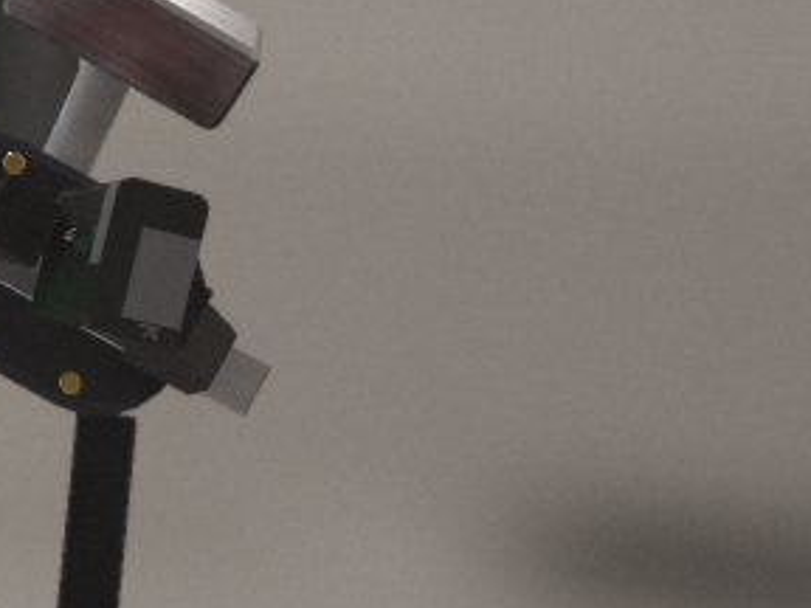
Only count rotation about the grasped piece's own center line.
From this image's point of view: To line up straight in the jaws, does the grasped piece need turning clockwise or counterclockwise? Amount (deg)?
clockwise, 15°

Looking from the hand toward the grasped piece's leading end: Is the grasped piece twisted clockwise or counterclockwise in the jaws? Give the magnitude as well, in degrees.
clockwise, 15°

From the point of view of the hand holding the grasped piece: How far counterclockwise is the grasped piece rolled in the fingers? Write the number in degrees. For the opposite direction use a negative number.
-15
